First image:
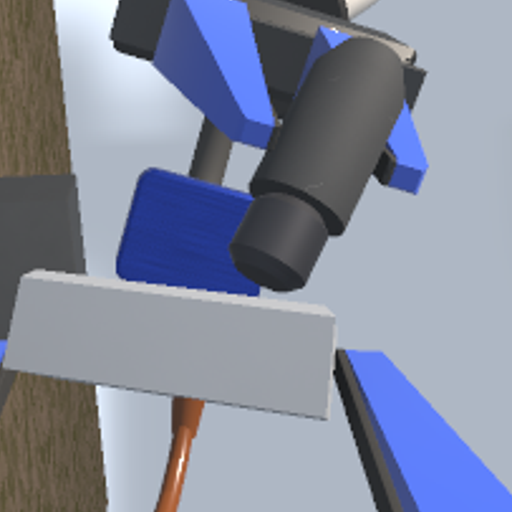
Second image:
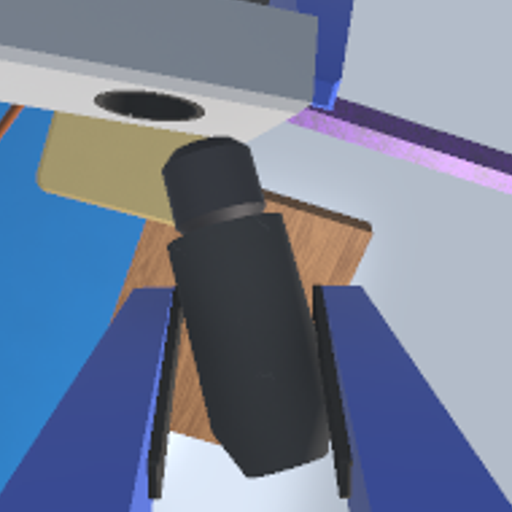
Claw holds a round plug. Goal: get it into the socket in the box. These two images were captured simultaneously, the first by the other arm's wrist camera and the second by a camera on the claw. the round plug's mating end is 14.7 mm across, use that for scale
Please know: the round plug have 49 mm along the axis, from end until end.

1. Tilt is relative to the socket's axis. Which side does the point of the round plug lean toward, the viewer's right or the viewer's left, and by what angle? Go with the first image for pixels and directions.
The viewer's left, 20°

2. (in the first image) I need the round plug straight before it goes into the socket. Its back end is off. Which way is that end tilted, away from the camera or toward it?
Away from the camera.

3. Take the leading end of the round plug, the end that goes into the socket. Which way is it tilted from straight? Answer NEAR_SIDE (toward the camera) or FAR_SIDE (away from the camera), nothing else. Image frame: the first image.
NEAR_SIDE

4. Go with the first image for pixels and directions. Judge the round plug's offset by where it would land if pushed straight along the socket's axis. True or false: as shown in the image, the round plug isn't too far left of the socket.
True
